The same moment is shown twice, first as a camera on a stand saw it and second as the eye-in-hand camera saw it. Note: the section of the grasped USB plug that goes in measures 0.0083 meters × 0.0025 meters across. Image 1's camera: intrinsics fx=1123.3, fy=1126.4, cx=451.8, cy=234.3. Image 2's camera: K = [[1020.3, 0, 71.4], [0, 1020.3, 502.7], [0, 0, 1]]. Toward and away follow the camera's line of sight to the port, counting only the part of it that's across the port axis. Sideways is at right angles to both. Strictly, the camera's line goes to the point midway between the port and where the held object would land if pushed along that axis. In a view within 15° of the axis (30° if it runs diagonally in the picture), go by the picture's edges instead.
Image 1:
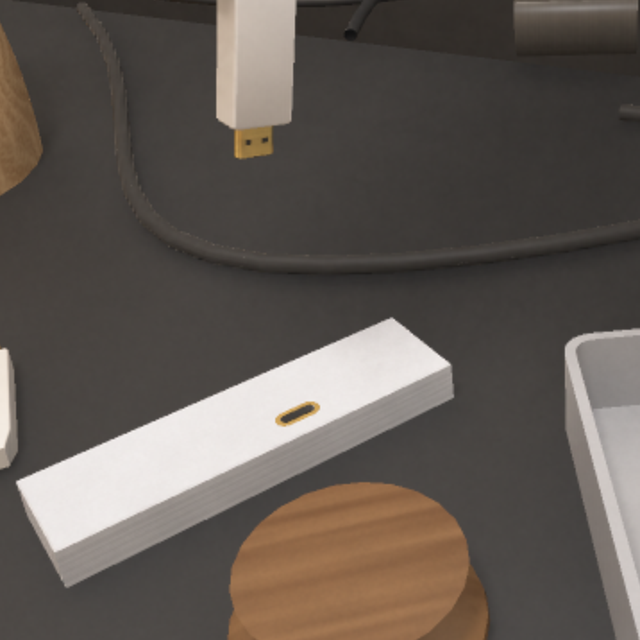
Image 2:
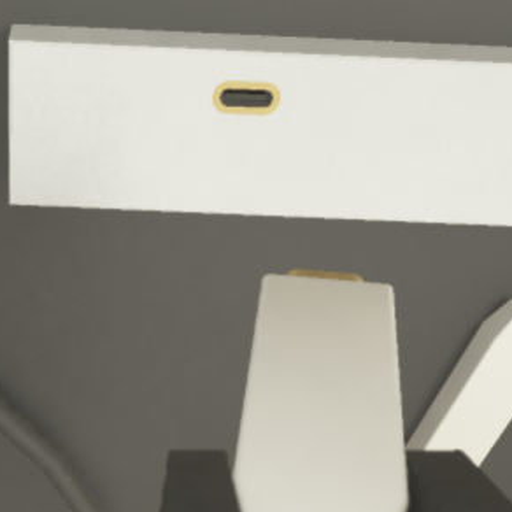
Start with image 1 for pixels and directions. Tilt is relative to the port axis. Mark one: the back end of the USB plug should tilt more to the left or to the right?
left
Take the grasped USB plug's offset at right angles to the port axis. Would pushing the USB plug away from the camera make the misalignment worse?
No
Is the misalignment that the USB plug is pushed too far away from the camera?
No
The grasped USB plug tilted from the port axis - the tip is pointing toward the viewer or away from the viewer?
toward
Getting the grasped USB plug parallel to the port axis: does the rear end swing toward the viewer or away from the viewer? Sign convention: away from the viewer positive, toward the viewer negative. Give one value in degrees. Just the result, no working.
-5
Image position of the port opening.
[297, 413]
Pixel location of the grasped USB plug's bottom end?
[253, 155]
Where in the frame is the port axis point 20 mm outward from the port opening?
[285, 342]
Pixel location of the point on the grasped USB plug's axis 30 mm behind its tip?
[256, 5]
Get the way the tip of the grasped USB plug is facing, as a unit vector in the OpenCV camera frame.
[-0.09, 0.92, 0.38]
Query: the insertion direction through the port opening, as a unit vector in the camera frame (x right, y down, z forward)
[0.07, 0.87, 0.49]
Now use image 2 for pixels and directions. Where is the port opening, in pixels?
[246, 98]
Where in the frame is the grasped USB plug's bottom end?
[323, 280]
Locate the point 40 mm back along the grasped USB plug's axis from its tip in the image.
[314, 502]
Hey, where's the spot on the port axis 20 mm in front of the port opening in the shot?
[263, 141]
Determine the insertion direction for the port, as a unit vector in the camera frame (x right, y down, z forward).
[0.01, -0.62, 0.78]
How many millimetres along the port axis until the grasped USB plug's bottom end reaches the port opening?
66.1 mm
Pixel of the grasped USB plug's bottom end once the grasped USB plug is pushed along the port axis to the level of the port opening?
[248, 94]
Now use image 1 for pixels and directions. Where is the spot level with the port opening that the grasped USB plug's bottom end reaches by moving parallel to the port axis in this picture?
[297, 415]
